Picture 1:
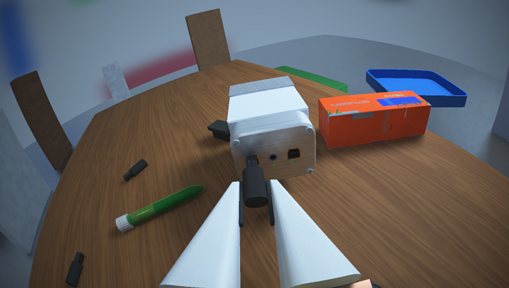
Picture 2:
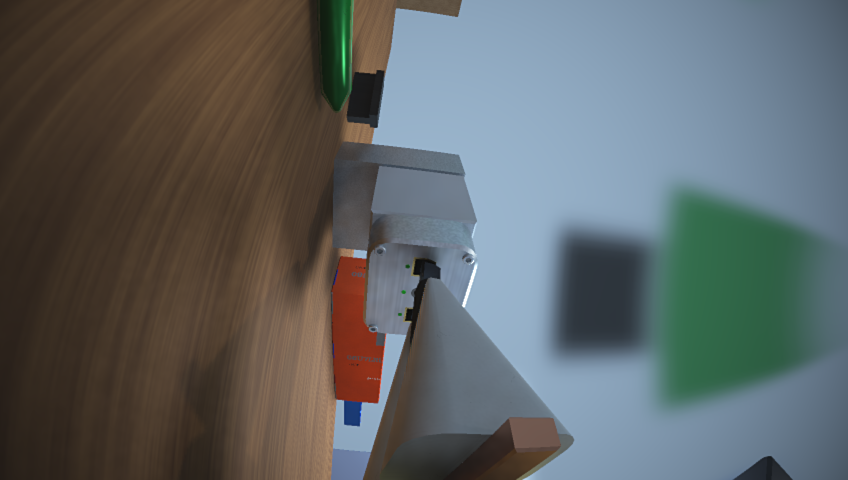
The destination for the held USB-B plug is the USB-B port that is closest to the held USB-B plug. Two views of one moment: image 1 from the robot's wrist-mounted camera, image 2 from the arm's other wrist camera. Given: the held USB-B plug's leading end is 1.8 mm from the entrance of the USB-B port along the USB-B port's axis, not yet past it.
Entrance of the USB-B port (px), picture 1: (252, 161)
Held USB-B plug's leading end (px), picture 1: (251, 159)
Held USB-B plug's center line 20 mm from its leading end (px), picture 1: (253, 180)
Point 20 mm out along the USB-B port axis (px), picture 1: (253, 180)
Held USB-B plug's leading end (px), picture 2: (430, 270)
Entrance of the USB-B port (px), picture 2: (423, 267)
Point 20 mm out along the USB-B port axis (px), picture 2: (425, 300)
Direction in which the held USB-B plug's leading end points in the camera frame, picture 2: [0.05, -0.58, 0.81]
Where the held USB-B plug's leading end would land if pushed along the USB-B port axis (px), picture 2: (430, 267)
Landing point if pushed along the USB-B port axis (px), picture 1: (251, 158)

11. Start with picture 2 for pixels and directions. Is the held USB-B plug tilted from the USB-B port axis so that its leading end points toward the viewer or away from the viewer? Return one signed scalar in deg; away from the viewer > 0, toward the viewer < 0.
0

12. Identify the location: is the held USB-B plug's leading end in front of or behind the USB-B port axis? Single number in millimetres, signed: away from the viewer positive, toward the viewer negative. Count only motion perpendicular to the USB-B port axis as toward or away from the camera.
0.3

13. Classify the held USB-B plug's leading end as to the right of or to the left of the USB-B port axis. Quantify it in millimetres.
2.9 mm right

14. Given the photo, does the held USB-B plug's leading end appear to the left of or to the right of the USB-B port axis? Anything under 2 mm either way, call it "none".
Right

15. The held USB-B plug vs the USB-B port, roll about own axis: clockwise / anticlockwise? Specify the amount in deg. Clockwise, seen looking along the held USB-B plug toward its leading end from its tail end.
8° clockwise

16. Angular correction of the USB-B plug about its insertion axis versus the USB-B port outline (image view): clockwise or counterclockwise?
counterclockwise

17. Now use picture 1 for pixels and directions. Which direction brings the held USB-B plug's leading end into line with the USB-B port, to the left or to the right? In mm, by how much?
0.6 mm right

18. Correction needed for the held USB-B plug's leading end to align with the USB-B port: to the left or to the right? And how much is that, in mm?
0.6 mm right
